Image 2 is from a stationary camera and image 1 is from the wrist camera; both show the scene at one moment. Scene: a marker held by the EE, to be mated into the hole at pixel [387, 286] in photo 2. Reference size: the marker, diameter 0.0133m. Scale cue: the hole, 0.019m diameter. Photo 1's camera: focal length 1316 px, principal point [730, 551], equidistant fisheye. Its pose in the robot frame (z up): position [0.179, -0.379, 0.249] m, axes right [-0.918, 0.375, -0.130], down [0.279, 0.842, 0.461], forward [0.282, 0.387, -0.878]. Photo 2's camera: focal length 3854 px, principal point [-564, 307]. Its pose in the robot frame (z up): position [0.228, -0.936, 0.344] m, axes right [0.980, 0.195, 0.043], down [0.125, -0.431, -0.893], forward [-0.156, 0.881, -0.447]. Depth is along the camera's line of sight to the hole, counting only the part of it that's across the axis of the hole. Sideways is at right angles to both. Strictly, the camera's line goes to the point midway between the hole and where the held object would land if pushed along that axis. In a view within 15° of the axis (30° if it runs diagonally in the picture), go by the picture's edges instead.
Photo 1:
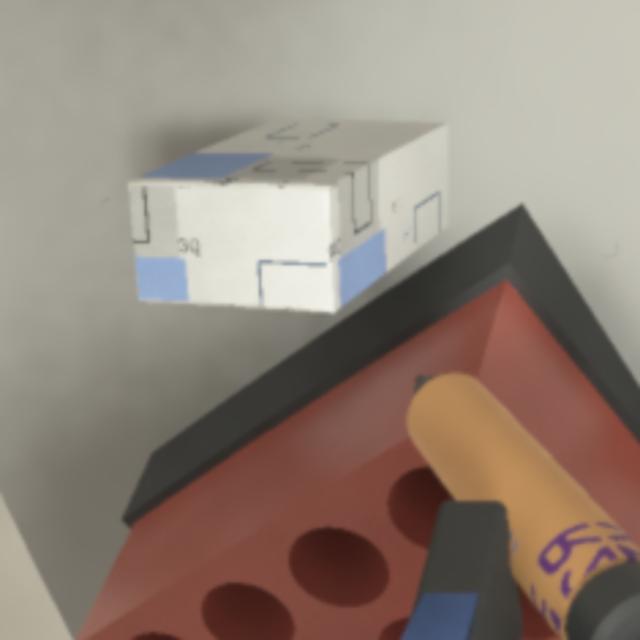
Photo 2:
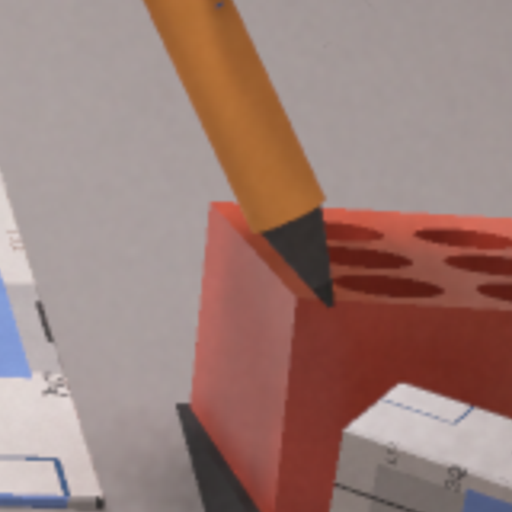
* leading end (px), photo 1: [419, 379]
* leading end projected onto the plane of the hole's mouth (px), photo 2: [331, 309]
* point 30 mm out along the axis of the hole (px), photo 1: [409, 631]
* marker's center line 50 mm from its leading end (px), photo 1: [527, 508]
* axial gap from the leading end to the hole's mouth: 0.5 mm
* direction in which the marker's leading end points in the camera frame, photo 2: [0.44, 0.90, 0.06]
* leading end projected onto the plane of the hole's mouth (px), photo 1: [419, 377]
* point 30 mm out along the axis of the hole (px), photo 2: [406, 114]
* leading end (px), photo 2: [331, 306]

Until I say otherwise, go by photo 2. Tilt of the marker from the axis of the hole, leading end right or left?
right
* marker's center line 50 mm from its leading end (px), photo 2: [204, 35]

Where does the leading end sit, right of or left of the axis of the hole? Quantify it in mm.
left, 8.9 mm
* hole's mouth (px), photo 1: [441, 510]

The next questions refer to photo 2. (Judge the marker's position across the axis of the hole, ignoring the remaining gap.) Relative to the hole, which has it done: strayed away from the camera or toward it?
toward

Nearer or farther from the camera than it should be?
nearer

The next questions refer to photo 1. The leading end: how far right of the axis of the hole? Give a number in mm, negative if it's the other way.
-9.9

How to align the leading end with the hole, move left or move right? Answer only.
right

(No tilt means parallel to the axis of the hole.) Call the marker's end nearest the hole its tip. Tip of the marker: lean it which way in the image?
Right

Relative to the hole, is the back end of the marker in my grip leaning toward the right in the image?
Yes

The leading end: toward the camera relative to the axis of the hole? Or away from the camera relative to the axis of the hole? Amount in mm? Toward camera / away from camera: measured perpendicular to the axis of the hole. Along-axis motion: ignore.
toward, 24.8 mm
